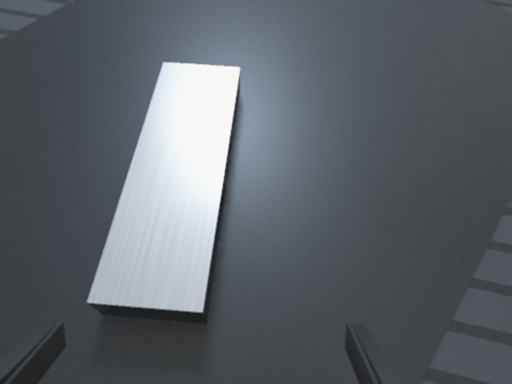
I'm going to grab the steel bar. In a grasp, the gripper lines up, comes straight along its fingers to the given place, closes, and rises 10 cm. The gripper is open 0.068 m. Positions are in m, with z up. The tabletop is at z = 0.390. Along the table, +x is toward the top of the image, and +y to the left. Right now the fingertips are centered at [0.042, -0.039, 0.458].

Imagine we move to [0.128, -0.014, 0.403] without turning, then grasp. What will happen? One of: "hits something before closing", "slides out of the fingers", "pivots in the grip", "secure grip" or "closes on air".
secure grip

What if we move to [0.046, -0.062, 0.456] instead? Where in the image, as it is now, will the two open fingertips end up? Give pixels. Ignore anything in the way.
[162, 321] and [431, 322]

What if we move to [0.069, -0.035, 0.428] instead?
[109, 273] and [305, 274]
